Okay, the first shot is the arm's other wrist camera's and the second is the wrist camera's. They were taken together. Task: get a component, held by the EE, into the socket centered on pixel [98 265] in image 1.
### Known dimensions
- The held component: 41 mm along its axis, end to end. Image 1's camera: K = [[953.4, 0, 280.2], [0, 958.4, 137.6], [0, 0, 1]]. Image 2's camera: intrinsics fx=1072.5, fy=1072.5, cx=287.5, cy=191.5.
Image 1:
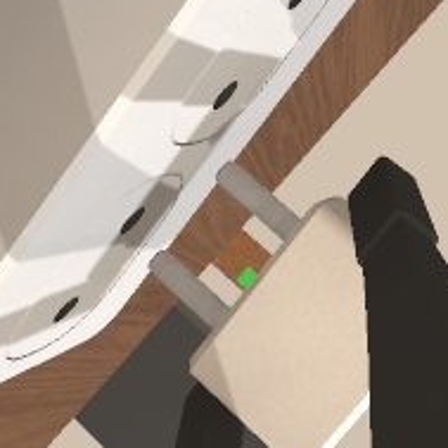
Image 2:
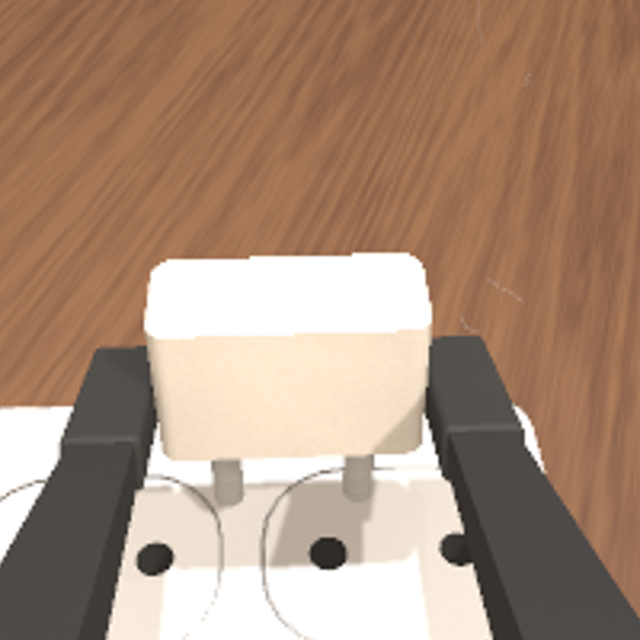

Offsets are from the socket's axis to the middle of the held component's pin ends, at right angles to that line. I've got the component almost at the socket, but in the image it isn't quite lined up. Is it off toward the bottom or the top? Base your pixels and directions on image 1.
top

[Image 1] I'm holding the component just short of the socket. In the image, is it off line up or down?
up

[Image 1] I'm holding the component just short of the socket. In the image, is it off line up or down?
up
